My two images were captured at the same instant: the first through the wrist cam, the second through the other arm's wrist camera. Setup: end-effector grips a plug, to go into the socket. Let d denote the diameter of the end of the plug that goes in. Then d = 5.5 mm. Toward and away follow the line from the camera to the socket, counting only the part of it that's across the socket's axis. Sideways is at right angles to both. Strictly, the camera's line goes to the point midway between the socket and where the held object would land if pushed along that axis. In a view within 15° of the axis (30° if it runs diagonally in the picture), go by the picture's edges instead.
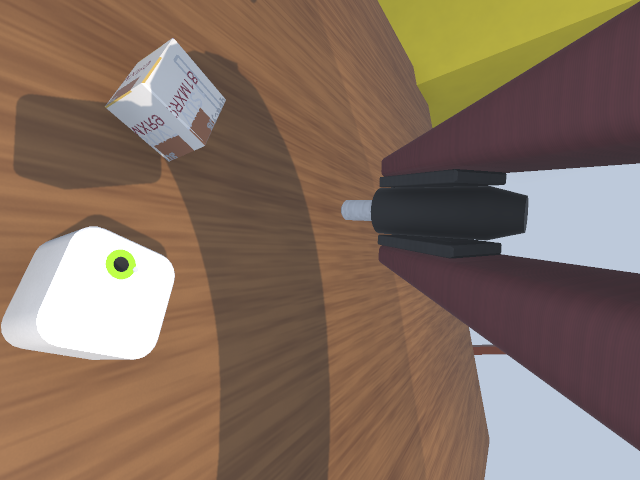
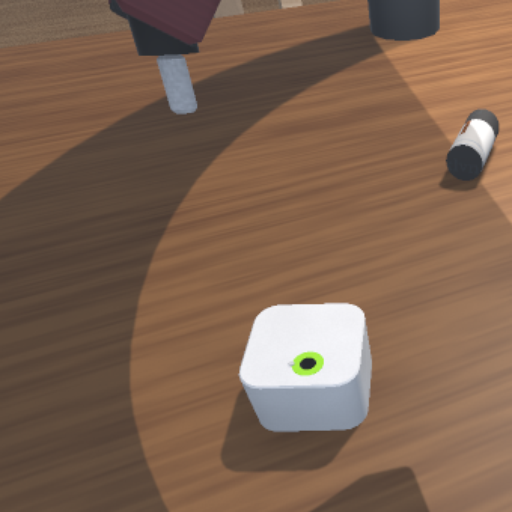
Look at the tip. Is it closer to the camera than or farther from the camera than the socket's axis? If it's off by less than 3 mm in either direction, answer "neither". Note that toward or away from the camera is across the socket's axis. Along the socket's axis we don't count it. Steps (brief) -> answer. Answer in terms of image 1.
Image 1: tip at [344, 209], socket at [121, 264]
Image 2: tip at [185, 112], socket at [307, 363]
Let g be the gap along the axis, d the offset away from image 1's camera, and s the offset downward in image 1
s ≈ 0.0 mm
In image 1 it looks 55.1 mm out along the axis: 0.52 g + 0.86 d = 55.1
In image 2 it looks 60.1 mm out along the axis: 0.69 g - 0.19 d + 0.7 s = 60.1
Solving: g = 89.8 mm, d = 9.8 mm
Final answer: farther
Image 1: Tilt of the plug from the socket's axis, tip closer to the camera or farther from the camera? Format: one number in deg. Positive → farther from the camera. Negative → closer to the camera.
+8
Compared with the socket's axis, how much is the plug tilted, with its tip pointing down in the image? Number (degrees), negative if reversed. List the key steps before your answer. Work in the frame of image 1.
Tip at [344, 209]
30 mm back along its center line: [457, 212]
If it were straight, that would be at [458, 182]
The difference has a component of 28.9 px down in the image
At about 4.33 px/mm, that's 28.9 / 4.33 = 6.7 mm
Its rear end leans asin(6.7 / 30) = 13° that way, so its tip points up in the image
Final answer: -13
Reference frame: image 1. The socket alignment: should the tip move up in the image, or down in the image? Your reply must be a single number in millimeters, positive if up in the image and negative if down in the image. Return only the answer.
0.0
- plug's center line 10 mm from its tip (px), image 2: [171, 59]
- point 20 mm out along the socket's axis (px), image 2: [295, 323]
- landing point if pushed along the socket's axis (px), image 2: [282, 376]
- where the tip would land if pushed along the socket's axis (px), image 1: [144, 258]
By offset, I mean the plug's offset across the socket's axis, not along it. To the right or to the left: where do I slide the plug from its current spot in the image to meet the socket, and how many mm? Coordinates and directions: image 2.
To the right, 9.5 mm
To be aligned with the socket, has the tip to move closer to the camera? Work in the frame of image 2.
no
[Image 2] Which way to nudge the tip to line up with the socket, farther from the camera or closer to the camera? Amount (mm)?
farther, 2.2 mm
